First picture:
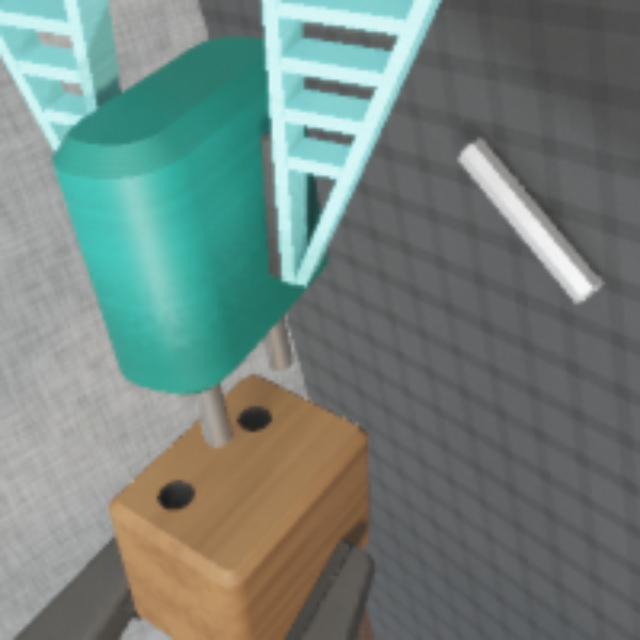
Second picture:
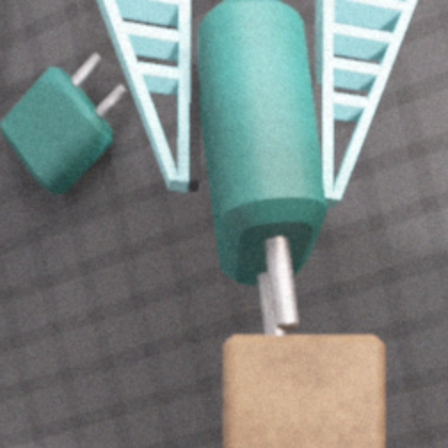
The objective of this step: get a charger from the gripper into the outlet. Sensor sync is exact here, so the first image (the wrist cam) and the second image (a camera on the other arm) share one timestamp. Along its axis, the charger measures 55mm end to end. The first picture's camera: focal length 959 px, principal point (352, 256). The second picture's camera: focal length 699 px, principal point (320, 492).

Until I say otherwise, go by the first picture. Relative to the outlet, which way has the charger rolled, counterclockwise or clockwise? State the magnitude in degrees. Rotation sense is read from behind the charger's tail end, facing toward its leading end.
Counterclockwise, 8°
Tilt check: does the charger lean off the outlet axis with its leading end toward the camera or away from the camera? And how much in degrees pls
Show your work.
If it were straight, the charger would be seen about 45° from end-on
It's seen about 50° from end-on
Its tail end leans 50 - 45 = 5° away from the camera, so its leading end points toward the camera
=> Toward, 5°
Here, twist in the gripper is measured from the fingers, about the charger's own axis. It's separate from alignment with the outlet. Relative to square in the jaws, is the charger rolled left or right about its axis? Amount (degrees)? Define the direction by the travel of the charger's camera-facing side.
Left, 6°
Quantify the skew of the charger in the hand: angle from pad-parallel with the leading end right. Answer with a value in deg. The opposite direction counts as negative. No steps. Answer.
8
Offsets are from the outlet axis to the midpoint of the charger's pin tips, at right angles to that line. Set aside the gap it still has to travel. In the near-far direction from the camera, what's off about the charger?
It's too far from the camera.
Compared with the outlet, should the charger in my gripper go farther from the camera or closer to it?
It should go closer to the camera.
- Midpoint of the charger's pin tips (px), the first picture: (252, 400)
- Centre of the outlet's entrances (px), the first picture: (217, 455)
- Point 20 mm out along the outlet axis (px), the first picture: (202, 364)
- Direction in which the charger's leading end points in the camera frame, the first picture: [0.12, 0.83, 0.54]
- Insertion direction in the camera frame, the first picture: [0.02, 0.79, 0.61]
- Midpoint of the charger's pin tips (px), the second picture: (282, 340)
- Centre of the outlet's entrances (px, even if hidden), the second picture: (280, 353)
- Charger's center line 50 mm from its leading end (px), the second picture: (248, 86)
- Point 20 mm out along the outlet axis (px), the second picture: (280, 243)
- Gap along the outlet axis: 4.4 mm
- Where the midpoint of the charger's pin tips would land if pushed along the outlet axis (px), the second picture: (282, 362)
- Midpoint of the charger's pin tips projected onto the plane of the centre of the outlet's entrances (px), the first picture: (254, 419)
